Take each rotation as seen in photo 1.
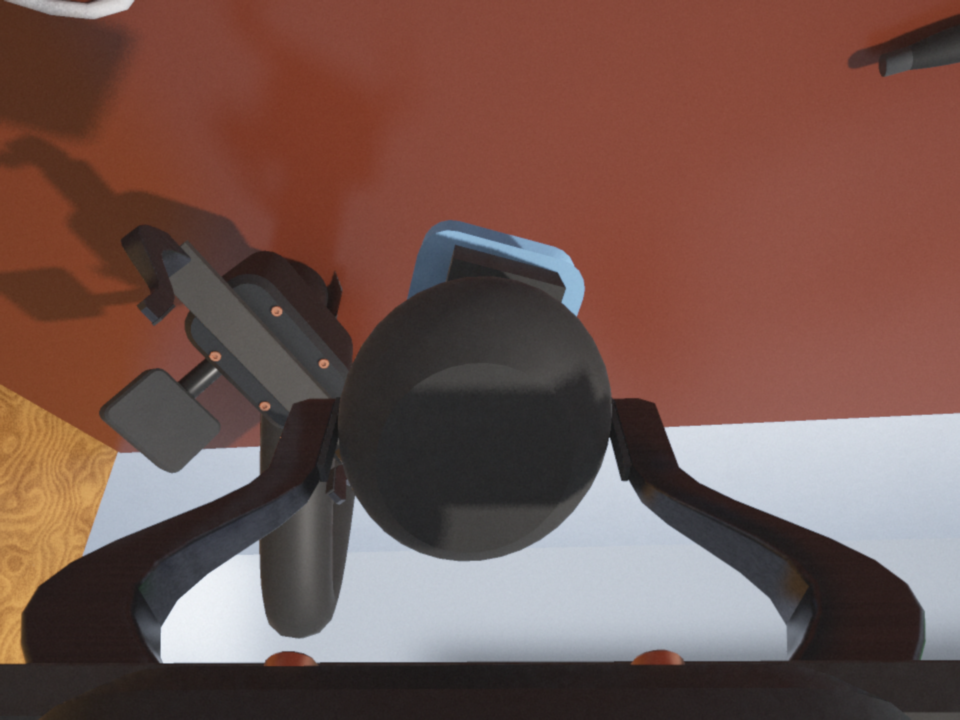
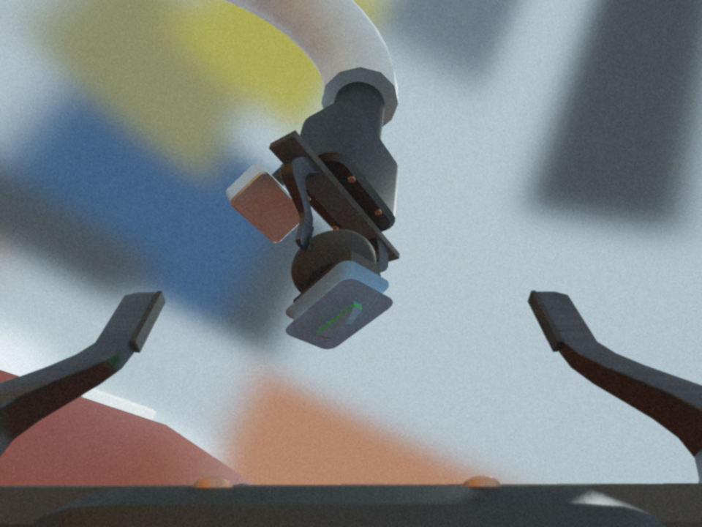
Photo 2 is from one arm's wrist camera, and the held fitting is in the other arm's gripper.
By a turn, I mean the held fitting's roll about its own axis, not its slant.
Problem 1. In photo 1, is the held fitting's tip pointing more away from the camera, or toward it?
Away
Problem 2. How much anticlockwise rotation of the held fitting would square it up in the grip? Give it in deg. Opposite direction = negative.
15
